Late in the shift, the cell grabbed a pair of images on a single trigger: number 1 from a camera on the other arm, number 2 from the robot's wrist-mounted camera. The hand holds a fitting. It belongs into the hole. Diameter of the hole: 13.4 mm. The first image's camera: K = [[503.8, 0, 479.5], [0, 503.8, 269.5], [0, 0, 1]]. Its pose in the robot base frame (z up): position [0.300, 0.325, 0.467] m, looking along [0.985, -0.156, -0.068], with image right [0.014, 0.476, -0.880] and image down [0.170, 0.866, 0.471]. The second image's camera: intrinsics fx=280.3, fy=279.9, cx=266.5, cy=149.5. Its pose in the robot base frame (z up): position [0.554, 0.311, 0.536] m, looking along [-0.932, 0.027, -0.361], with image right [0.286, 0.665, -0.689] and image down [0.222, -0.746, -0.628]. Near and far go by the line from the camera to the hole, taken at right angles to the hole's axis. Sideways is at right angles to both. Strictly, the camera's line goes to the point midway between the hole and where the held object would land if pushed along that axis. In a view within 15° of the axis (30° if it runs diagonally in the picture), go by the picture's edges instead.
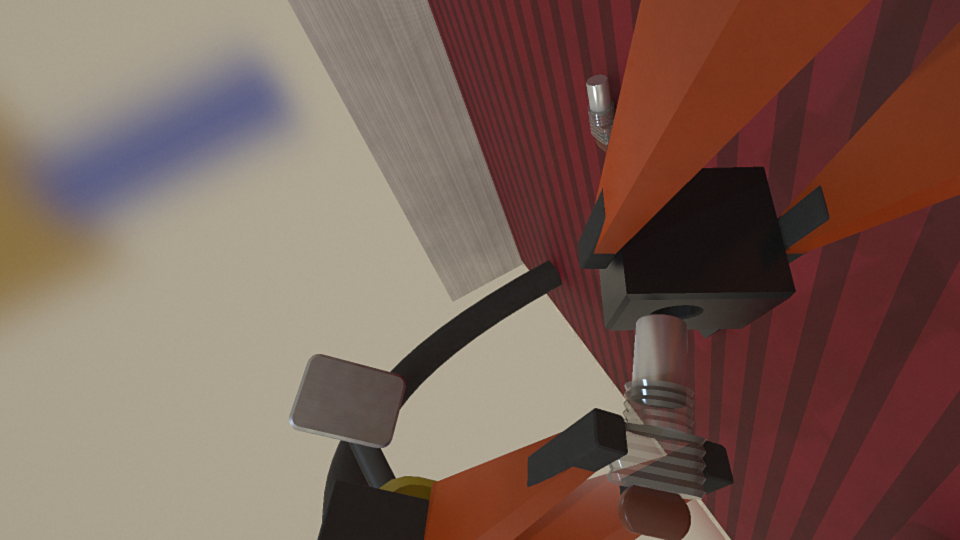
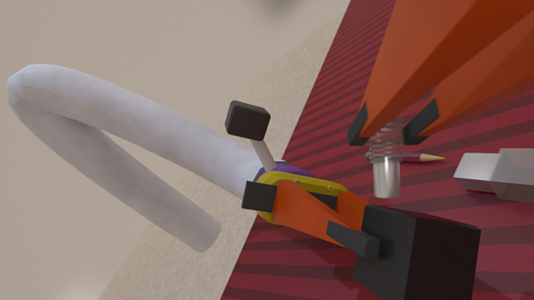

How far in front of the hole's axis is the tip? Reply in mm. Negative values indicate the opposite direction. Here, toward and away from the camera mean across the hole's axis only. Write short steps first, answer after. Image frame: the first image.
The first image: tip at (661,323), hole at (676,313)
The second image: tip at (387,196), hole at (409,212)
Let g be the gap along the axis, d the offset away from the first image's camera, and s the offset to the right in the first image
s ≈ -4.3 mm
In the first image it looks 2.3 mm out along the axis: 0.96 g + 0.29 d = 2.3
In the second image it looks -11.3 mm across the axis (right is positive): 0.93 d + 0.37 s = -11.3
Solving: g = 5.5 mm, d = -10.4 mm
So: 10.4
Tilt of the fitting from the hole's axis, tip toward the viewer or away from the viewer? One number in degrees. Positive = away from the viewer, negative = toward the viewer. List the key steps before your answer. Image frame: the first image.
If it were straight, the fitting would be seen about 74° from end-on
It's seen about 67° from end-on
Its back end leans 74 - 67 = 7° toward the viewer, so its tip points away from the viewer
So: 7
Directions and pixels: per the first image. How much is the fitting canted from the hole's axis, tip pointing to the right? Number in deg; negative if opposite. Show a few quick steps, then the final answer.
Tip at (661,323)
50 mm back along its center line: (652,526)
If it were straight, that would be at (691,530)
The difference has a component of 36.7 px to the left
At about 4.59 px/mm, that's 36.7 / 4.59 = 8.0 mm
Its back end leans asin(8.0 / 50) = 9° that way, so its tip points to the right
So: 9
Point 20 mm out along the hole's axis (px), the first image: (687,382)
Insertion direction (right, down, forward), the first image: [0.00, -0.92, 0.39]
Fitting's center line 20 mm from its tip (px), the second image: (385,159)
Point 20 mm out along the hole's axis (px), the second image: (415,174)
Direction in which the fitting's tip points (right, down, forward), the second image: [0.02, 1.00, -0.06]
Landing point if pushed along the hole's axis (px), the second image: (385,207)
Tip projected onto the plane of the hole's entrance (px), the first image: (658,304)
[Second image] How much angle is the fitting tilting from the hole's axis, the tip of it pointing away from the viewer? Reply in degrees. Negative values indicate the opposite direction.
6
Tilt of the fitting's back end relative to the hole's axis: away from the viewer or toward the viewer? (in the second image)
Toward
